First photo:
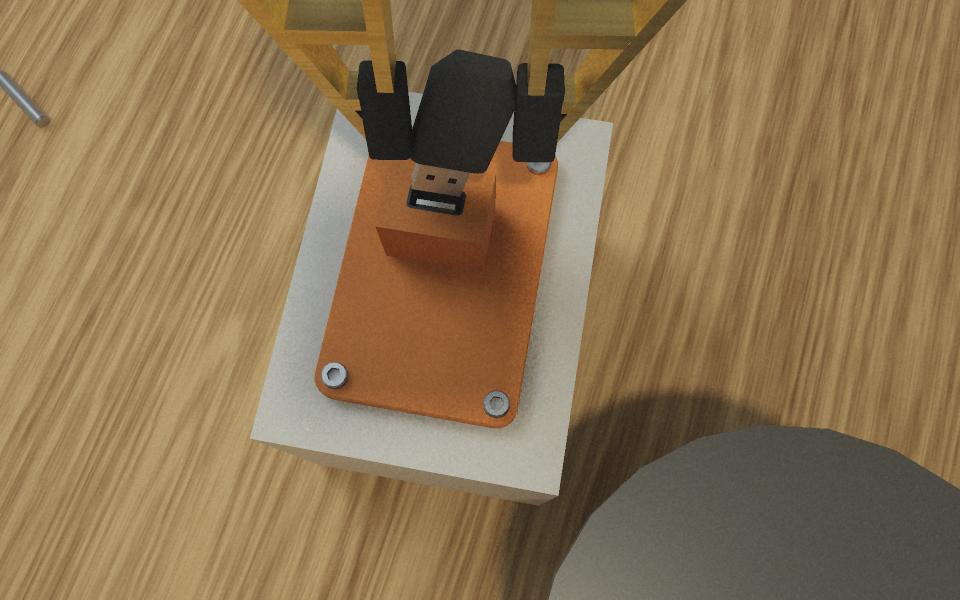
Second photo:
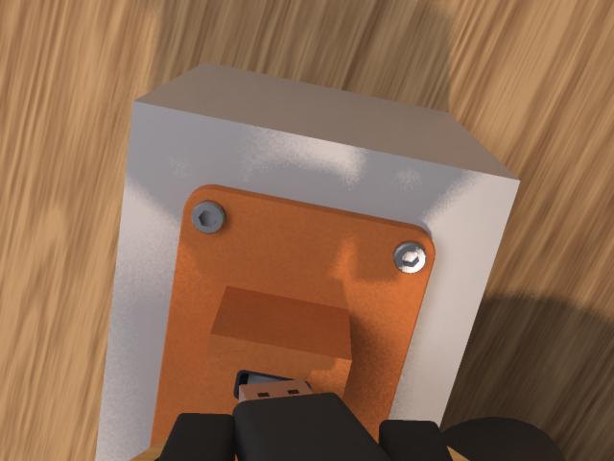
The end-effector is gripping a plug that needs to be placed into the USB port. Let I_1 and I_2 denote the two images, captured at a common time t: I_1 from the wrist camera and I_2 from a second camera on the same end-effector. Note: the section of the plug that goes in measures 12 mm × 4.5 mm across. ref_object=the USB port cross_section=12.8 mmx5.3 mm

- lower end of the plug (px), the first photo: x=436, y=186
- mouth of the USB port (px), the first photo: x=436, y=199
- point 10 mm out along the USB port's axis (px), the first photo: x=433, y=181
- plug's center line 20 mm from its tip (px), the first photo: x=456, y=131
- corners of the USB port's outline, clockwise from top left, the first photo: x=412, y=185, x=463, y=193, x=459, y=213, x=408, y=205
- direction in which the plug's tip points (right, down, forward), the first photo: [-0.28, 0.47, 0.84]
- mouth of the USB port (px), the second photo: x=272, y=390
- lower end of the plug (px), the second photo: x=271, y=393
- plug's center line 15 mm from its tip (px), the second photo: x=291, y=428
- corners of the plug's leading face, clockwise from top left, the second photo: x=238, y=384, x=303, y=378, x=303, y=402, x=238, y=408
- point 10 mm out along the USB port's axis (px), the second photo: x=267, y=423
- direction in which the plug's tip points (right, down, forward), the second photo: [-0.27, -0.13, 0.95]
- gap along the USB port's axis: 3.7 mm
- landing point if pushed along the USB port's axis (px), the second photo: x=273, y=381
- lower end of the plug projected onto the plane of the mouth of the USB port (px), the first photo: x=437, y=192

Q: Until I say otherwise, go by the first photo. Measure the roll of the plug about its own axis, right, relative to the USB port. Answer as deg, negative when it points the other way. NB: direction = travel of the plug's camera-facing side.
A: 9

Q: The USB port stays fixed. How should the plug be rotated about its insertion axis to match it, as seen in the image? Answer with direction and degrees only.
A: clockwise 9 degrees

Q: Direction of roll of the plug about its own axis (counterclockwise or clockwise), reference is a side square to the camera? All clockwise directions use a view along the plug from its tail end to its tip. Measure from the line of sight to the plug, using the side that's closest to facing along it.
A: counterclockwise

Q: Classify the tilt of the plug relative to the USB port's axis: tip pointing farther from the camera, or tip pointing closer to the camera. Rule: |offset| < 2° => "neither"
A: closer

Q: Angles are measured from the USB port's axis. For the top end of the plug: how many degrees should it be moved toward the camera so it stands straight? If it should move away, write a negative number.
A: +10°

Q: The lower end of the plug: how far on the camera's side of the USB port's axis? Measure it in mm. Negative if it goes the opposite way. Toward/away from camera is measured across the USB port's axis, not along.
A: -1.8

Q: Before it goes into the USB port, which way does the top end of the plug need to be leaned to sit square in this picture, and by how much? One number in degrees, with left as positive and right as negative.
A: 19°
